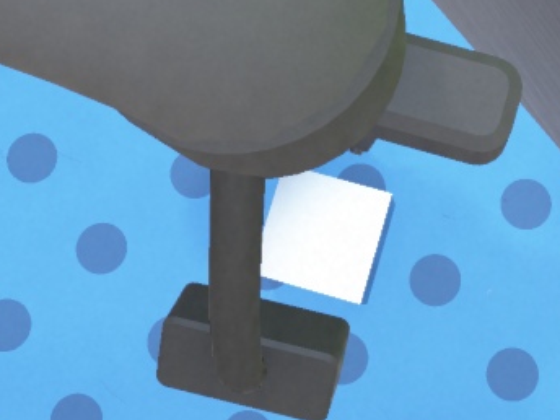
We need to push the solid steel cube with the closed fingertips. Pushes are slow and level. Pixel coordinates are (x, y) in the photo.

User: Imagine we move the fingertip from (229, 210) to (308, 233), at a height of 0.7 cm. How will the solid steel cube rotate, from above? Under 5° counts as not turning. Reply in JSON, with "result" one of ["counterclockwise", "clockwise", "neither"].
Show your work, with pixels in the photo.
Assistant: In the photo, it goes mostly right.
The center of mass is at (327, 236). Projected to the push's height, it's at (330, 239).
The push's line passes through the center of mass.
Pushing right, through the center of mass, slides it with almost no turn.
Answer: {"result": "neither"}
